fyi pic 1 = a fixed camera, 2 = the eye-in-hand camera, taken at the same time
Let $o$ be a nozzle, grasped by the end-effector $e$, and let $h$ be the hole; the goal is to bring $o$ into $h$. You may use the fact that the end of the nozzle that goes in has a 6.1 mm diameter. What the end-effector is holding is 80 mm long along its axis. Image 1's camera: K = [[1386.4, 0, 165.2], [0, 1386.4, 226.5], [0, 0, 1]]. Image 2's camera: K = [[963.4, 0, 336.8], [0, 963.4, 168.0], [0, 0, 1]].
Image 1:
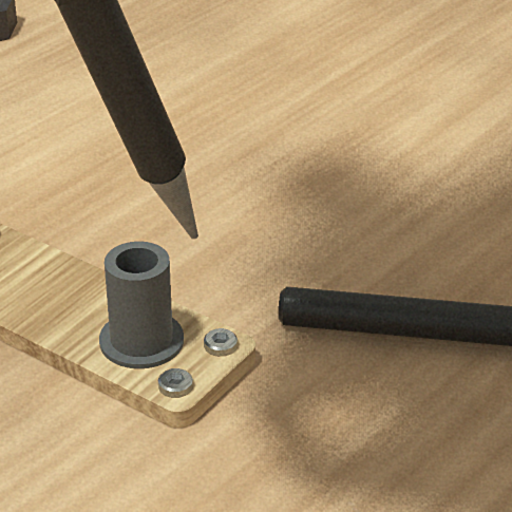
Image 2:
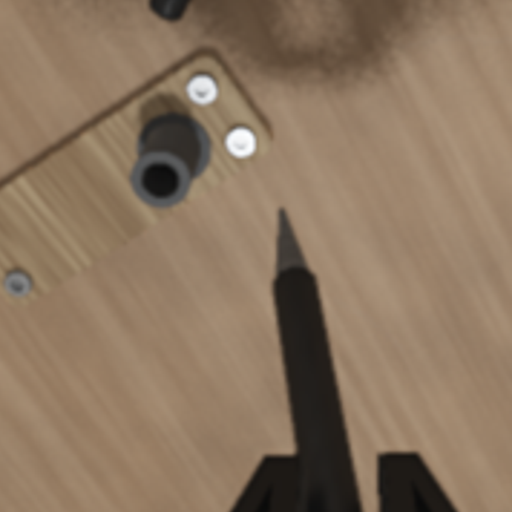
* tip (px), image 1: (194,236)
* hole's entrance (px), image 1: (136,260)
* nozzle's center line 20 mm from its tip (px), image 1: (156,152)
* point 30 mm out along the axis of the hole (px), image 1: (128,113)
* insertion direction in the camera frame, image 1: [0.04, 0.82, 0.58]
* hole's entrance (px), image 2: (160,180)
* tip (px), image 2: (281,210)
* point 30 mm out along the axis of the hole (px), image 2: (130,248)
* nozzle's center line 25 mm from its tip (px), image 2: (301,321)
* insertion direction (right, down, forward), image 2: [-0.01, -0.35, 0.93]
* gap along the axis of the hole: 20.7 mm
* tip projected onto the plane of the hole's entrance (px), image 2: (286,167)
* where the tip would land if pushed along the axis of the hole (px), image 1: (197,338)
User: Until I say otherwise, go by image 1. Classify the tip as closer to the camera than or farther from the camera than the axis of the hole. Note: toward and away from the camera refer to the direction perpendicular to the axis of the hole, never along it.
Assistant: closer
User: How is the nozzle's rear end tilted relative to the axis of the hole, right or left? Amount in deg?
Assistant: 15° left
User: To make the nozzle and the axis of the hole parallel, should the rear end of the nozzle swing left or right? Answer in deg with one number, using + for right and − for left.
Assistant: 15
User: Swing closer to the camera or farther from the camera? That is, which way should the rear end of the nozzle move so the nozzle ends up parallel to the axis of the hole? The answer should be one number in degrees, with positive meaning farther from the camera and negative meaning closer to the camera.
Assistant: 14
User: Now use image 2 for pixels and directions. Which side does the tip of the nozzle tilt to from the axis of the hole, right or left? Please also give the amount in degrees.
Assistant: 14° left
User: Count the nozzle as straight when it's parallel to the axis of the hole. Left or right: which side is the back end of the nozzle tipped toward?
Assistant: Right
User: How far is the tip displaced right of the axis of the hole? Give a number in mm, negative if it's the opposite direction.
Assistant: 22.3
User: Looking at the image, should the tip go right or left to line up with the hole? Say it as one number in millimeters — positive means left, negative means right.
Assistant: 22.3
